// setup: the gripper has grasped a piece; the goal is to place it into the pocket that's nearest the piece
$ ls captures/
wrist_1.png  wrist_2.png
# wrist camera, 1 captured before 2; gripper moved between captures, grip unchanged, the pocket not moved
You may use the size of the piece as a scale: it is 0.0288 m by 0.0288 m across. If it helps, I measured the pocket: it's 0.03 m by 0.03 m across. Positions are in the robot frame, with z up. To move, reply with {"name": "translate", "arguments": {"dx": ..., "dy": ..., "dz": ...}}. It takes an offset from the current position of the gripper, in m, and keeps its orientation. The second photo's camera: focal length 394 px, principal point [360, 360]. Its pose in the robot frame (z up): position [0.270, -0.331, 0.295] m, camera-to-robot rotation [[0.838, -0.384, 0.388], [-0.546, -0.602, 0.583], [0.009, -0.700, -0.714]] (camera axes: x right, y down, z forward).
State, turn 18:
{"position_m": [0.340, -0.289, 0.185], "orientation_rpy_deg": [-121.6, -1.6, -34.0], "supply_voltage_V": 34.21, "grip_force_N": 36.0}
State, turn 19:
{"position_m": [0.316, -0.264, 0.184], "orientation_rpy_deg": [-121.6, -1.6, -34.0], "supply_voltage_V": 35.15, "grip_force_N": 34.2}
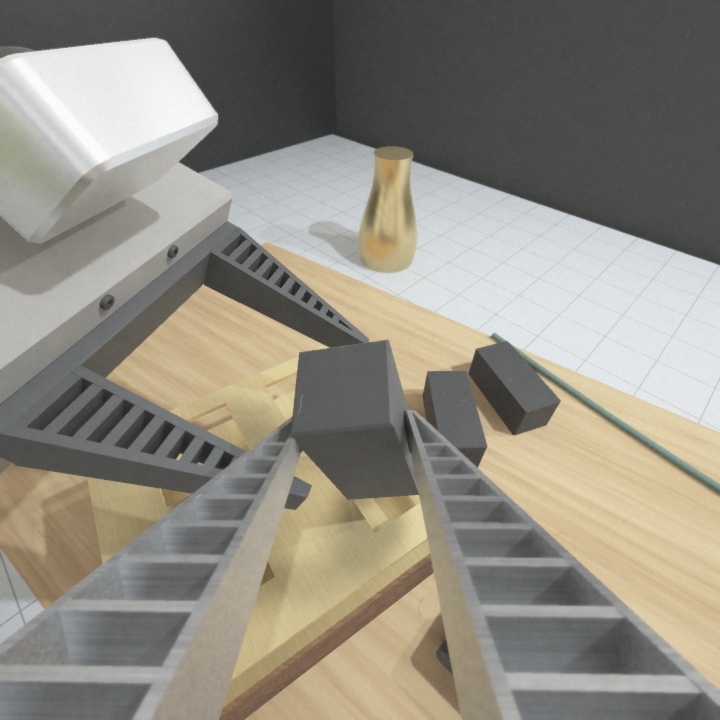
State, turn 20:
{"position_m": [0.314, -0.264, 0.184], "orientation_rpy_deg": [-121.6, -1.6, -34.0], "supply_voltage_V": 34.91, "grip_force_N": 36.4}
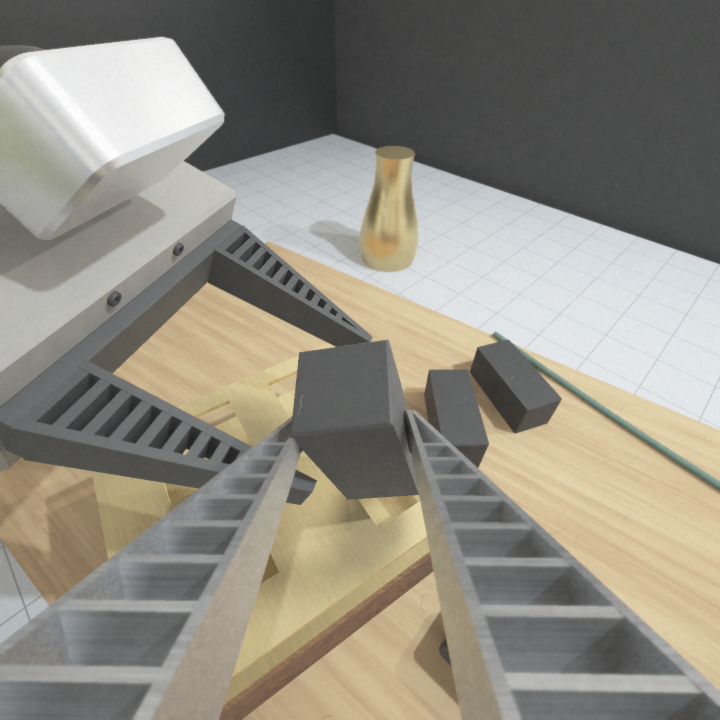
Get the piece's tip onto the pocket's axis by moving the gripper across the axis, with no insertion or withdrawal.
{"name": "translate", "arguments": {"dx": 0.004, "dy": 0.000, "dz": 0.000}}
